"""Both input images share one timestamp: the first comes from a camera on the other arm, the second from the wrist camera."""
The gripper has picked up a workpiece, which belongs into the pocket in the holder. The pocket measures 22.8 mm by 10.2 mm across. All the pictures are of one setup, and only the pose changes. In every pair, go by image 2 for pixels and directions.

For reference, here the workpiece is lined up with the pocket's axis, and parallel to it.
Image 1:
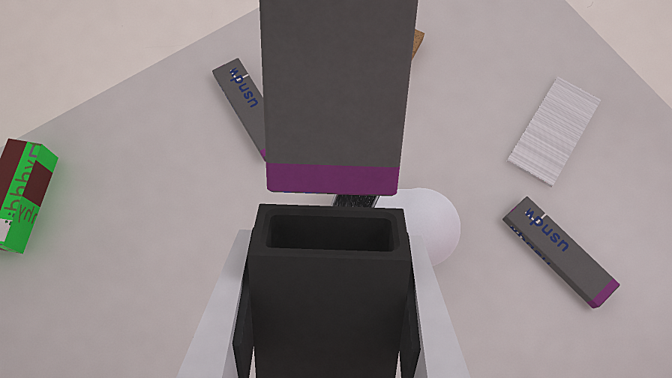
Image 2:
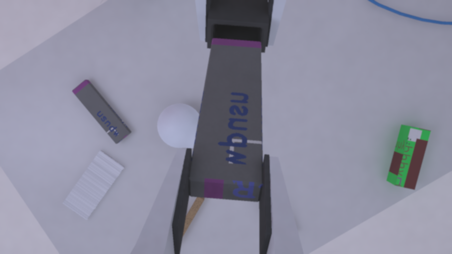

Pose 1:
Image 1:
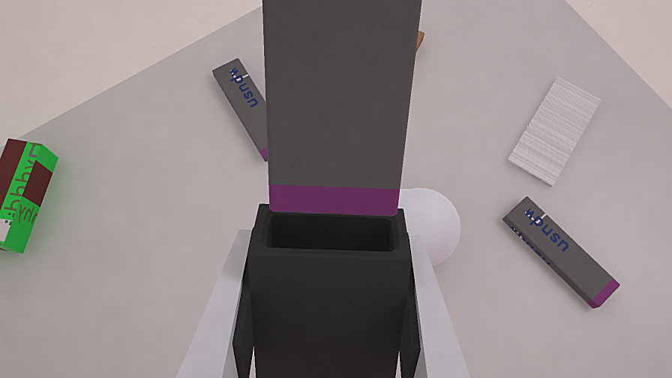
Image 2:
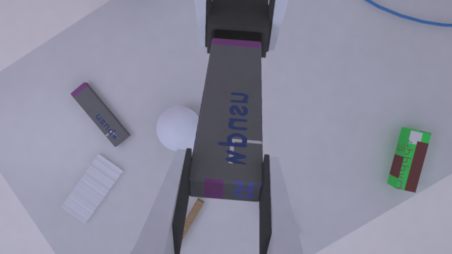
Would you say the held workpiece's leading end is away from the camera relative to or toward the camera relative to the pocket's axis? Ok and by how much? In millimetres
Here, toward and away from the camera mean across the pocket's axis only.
toward, 0.4 mm
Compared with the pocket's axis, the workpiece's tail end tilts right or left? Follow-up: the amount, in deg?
left, 0.2 degrees
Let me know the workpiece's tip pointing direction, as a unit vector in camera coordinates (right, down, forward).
[0.06, -0.68, 0.73]

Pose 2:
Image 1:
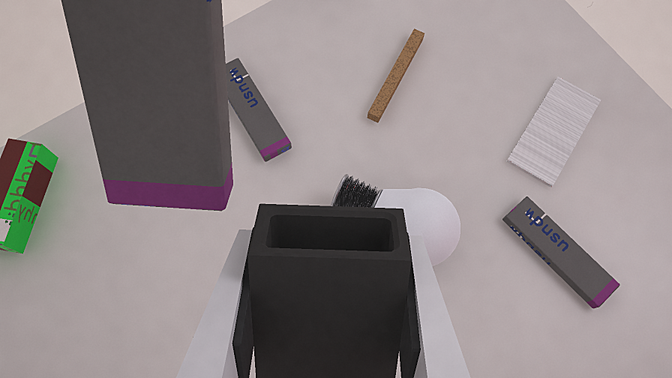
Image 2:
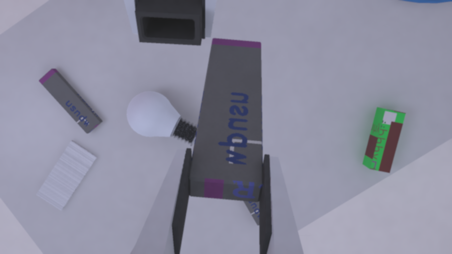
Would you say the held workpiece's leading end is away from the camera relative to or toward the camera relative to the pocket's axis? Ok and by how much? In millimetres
away, 2.3 mm
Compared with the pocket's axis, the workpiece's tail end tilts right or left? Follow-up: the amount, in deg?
left, 1.8 degrees
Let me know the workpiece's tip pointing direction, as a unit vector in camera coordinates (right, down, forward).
[0.06, -0.68, 0.73]

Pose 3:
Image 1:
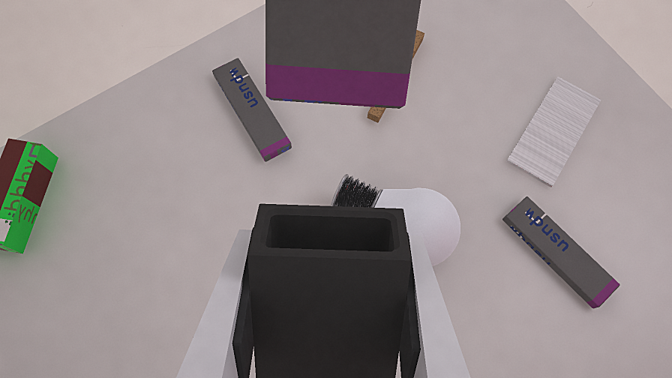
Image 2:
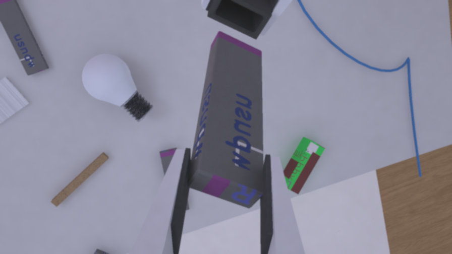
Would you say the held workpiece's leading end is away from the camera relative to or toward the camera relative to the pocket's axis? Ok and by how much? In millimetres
away, 1.8 mm
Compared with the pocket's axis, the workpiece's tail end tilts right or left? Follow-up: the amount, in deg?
left, 1.4 degrees
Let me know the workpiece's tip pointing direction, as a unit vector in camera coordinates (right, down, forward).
[0.06, -0.68, 0.73]
